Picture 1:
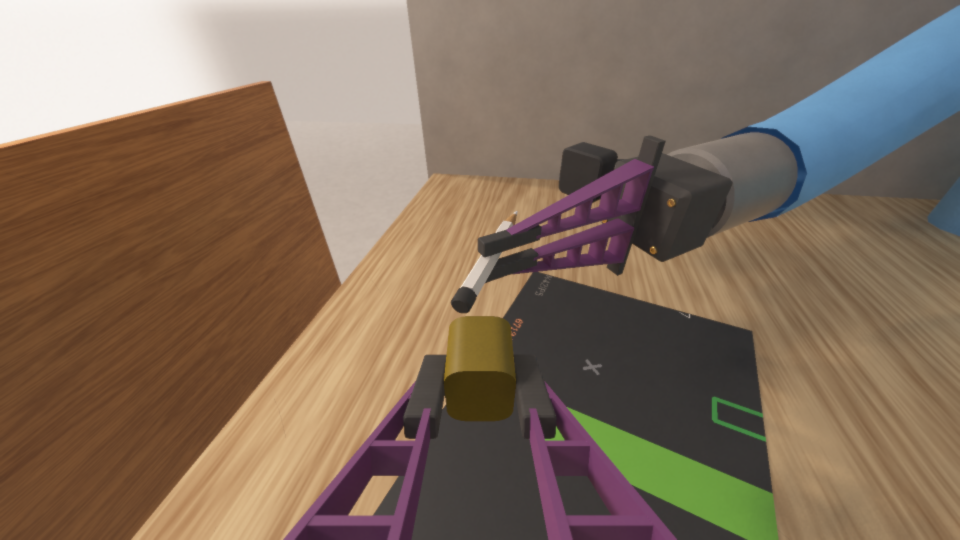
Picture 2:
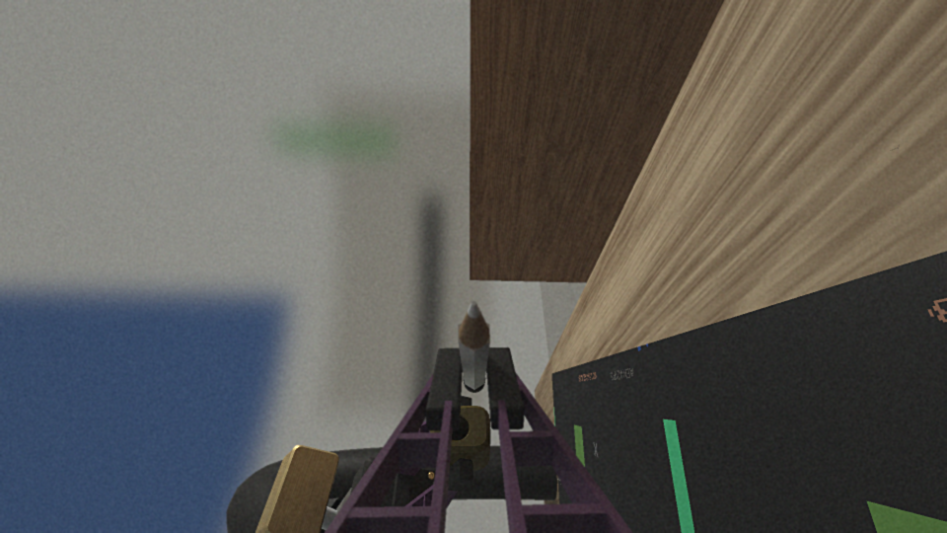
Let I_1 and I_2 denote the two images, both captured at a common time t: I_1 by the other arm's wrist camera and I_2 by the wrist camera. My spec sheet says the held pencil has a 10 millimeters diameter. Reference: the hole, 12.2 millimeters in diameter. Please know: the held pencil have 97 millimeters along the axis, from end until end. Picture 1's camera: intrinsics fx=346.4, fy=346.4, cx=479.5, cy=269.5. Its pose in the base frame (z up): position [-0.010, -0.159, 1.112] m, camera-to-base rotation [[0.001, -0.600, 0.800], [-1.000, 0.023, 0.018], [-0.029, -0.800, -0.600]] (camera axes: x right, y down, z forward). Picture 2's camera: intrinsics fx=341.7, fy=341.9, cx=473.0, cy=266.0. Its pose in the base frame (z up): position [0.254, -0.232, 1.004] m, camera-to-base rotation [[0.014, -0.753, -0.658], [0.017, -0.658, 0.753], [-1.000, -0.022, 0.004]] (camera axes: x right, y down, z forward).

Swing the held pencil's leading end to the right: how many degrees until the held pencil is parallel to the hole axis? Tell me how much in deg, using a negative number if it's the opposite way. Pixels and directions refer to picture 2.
-1
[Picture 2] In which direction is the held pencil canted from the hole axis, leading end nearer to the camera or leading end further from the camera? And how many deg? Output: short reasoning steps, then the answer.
Leading end at (474, 381)
50 mm back along its center line: (474, 355)
If it were straight, that would be at (473, 310)
The difference has a component of 39.5 px nearer to the camera
At about 2.26 px/mm, that's 39.5 / 2.26 = 17.5 mm
Its rear end leans asin(17.5 / 50) = 20° that way, so its leading end points further from the camera
Answer: 20 degrees further
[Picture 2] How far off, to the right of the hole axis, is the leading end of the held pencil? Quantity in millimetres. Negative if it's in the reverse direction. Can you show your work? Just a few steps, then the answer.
Leading end at (474, 381), hole at (456, 427)
Gap along the axis ≈ 25.3 mm
Pushed straight in, it lands at (474, 407)
Its miss has a component of 18.8 px to the right
Scale that way ≈ 1.98 px/mm
Offset = 18.8 / 1.98 = 9.5 mm
Answer: 9.5
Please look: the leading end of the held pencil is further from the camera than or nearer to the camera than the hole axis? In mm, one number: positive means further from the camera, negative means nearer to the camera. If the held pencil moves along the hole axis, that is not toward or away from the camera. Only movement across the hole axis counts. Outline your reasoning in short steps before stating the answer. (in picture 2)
Picture 2: leading end at (474, 381), hole at (456, 427)
Picture 1: leading end at (459, 307), hole at (481, 336)
Let g be the gap along the axis, d the offset away from picture 2's camera, and s the offset to the right in picture 2
s ≈ 9.5 mm
In picture 2 it looks 18.2 mm out along the axis: 0.4 g + 0.91 d - 0.06 s = 18.2
In picture 1 it looks 13.2 mm out along the axis: 0.76 g + 0.04 d - 0.65 s = 13.2
Solving: g = 25.0 mm, d = 9.6 mm
Answer: 9.6
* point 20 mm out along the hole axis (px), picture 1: (481, 300)
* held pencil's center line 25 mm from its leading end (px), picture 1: (478, 275)
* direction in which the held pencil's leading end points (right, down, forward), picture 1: [-0.35, 0.58, -0.74]
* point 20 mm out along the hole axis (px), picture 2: (455, 407)
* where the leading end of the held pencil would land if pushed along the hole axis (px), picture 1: (456, 351)
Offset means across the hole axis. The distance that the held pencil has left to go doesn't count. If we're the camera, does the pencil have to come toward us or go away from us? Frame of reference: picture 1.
toward us
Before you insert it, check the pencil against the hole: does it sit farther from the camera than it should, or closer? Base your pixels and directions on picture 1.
Farther
